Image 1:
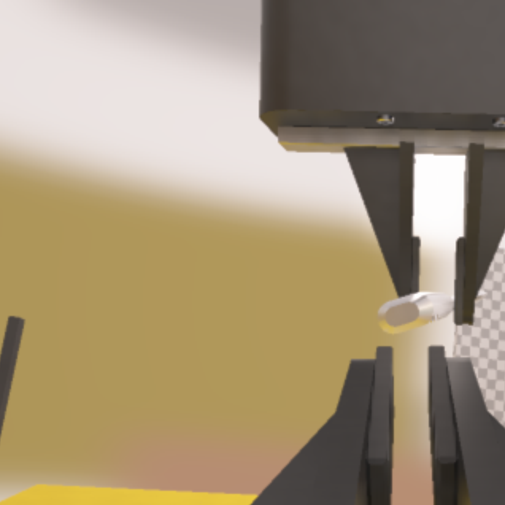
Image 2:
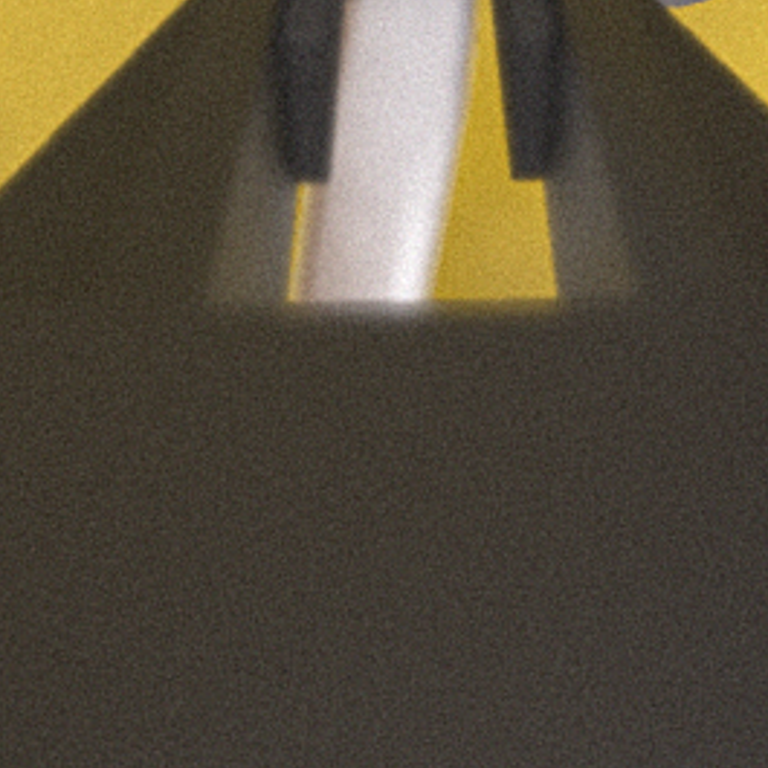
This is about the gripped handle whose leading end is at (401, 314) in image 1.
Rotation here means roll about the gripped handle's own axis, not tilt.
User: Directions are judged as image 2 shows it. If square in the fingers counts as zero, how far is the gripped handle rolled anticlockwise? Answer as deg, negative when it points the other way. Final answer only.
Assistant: -19

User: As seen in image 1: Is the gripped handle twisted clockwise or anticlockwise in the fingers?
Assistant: Anticlockwise

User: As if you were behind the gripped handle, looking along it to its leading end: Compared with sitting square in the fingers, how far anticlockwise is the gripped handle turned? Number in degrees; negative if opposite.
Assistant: -19
